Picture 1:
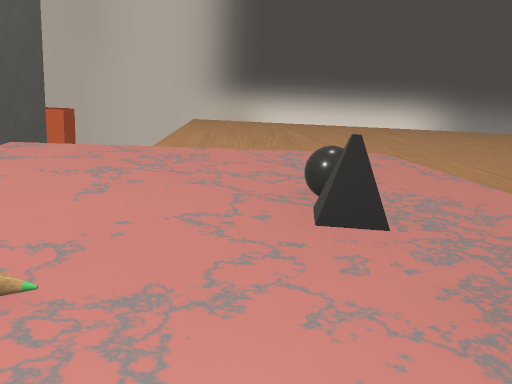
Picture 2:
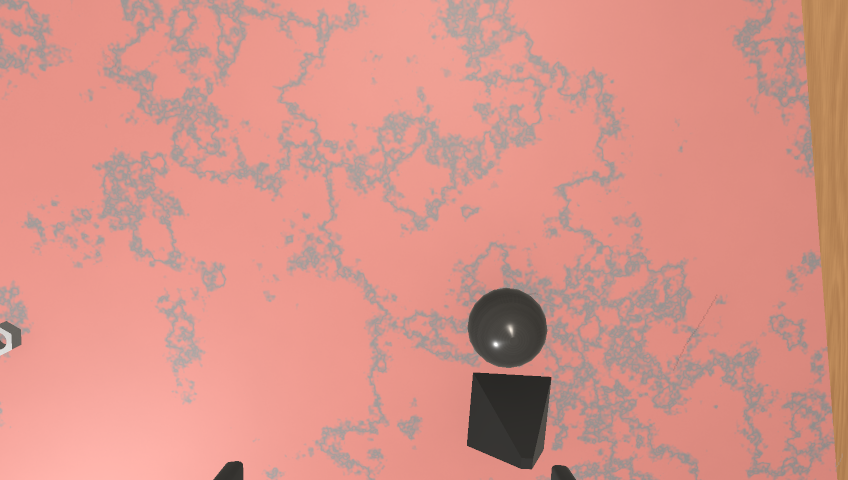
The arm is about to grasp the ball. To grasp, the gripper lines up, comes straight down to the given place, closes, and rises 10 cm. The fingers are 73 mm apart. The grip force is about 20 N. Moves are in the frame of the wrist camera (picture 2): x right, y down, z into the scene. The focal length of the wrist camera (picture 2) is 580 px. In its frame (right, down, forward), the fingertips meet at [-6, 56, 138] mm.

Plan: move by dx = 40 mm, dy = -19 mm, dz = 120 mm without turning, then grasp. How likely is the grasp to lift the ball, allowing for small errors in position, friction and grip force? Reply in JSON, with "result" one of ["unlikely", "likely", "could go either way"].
{"result": "likely"}

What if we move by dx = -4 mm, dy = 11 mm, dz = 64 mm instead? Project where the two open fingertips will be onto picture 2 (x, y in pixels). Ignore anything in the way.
[289, 432] and [499, 435]
